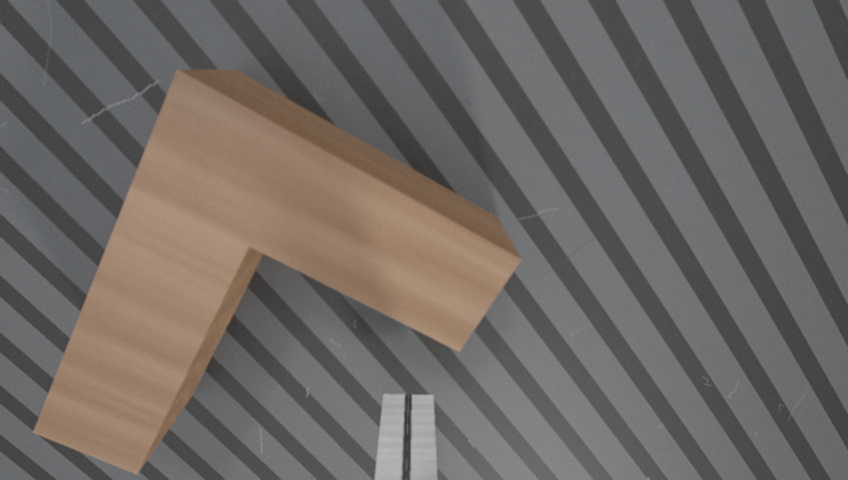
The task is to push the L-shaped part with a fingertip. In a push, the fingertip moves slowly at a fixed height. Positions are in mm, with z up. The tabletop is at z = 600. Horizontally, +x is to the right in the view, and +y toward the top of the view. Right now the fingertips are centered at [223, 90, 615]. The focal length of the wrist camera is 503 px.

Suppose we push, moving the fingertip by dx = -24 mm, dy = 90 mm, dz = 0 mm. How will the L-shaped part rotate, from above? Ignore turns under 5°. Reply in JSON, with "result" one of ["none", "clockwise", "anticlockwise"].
{"result": "anticlockwise"}

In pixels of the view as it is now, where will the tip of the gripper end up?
[285, 54]

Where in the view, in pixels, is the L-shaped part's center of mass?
[257, 257]
